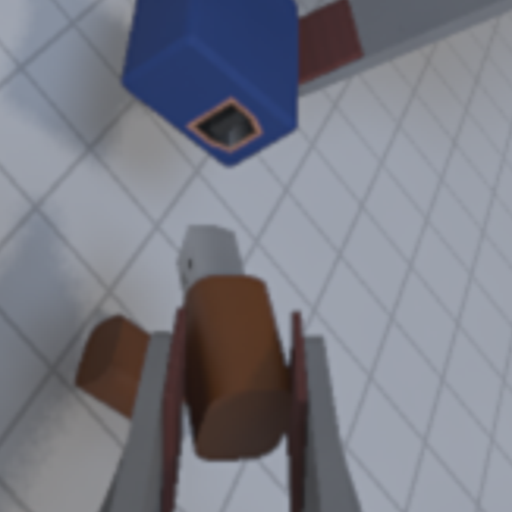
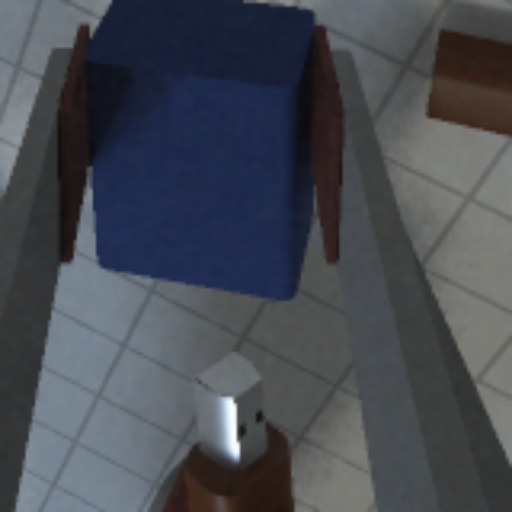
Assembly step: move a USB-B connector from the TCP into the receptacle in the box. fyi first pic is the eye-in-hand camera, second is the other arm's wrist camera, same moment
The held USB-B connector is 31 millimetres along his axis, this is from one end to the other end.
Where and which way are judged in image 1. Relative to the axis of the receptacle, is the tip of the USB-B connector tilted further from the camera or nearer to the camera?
further
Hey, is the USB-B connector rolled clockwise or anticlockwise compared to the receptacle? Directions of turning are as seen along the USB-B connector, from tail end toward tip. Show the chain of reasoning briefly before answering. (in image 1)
Across its tip, its midline runs from (181, 242) to (229, 243)
Matched to the receptacle, that would run from (188, 233) to (222, 253)
So it's rolled about 34° anticlockwise
So: anticlockwise
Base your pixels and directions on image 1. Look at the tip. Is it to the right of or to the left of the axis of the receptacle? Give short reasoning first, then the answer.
Tip at (206, 243), receptacle at (228, 127)
Gap along the axis ≈ 25.3 mm
Pushed straight in, it lands at (215, 122)
Its miss has a component of 12.6 px to the left
Scale that way ≈ 6.08 px/mm
Offset = 12.6 / 6.08 = 2.1 mm
So: left
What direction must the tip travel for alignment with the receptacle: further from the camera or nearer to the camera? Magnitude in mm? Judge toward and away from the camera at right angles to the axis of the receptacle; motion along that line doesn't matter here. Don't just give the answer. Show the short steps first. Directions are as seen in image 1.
Image 1: tip at (206, 243), receptacle at (228, 127)
Image 2: tip at (230, 375), receptacle at (242, 246)
Let g be the gap along the axis, d the offset away from image 1's camera, and s the offset to the right in image 1
s ≈ -2.1 mm
In image 1 it looks 17.2 mm out along the axis: 0.71 g + 0.71 d + 0.01 s = 17.2
In image 2 it looks 17.0 mm out along the axis: 0.71 g - 0.38 d + 0.6 s = 17.0
Solving: g = 25.2 mm, d = -1.0 mm
So: further, 1.0 mm
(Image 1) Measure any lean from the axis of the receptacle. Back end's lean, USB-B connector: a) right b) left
a
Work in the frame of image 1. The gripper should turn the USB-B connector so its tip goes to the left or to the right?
So the tip goes to the right.
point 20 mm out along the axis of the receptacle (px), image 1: (221, 220)
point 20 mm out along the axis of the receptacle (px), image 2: (244, 355)
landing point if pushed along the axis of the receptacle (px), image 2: (228, 239)
